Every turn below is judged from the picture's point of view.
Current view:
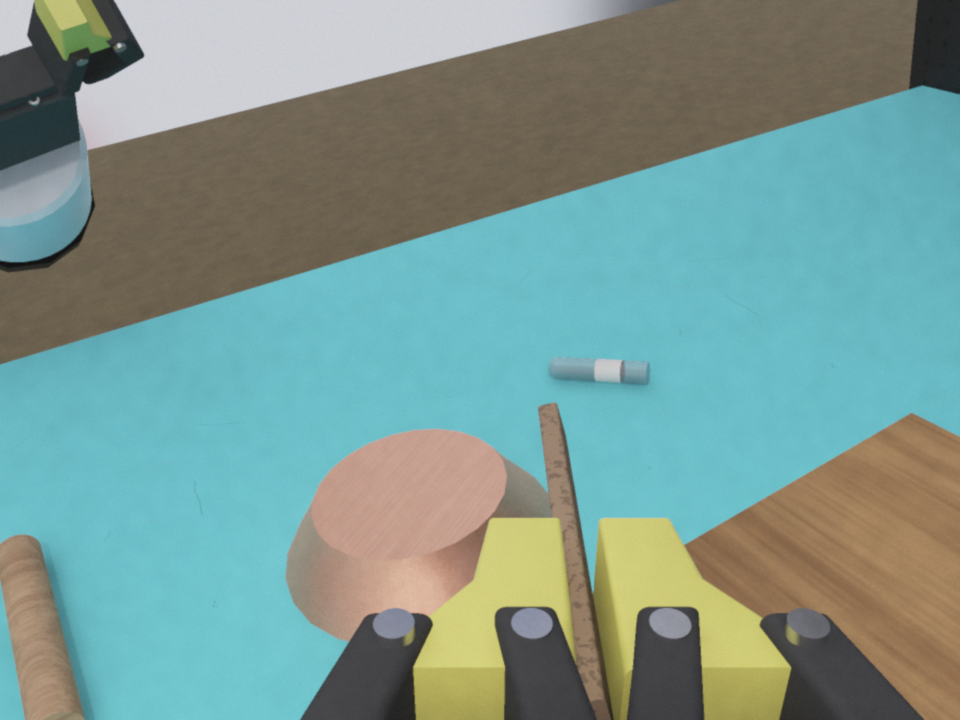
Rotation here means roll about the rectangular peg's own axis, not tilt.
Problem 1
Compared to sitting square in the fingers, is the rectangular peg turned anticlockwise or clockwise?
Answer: anticlockwise
